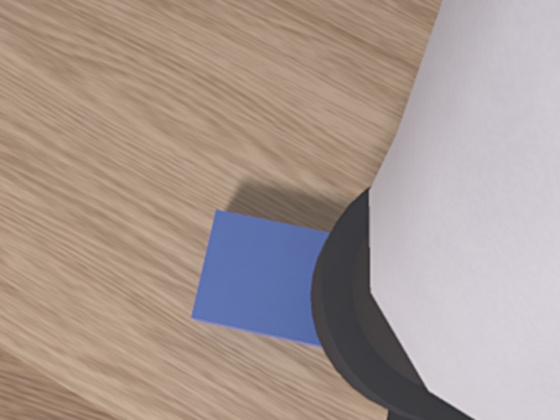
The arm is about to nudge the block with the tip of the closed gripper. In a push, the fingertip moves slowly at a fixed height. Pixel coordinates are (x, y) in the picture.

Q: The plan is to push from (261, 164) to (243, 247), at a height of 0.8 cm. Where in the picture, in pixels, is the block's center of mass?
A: (274, 281)

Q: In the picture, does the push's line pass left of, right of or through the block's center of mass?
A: Left of it

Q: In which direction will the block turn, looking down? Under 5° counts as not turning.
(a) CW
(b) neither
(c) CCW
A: c
